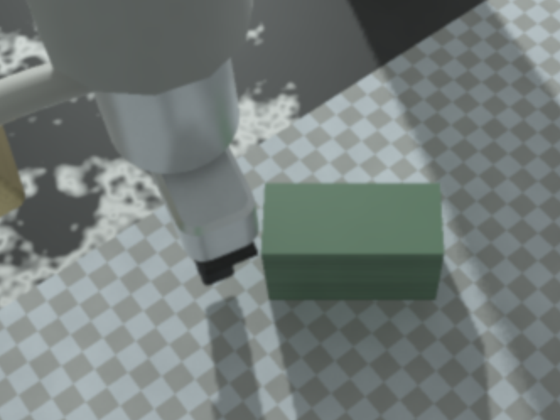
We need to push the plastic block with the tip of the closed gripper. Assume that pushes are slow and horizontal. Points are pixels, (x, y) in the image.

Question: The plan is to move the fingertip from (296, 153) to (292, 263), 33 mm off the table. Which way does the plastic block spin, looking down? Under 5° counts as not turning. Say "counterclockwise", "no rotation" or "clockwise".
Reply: counterclockwise
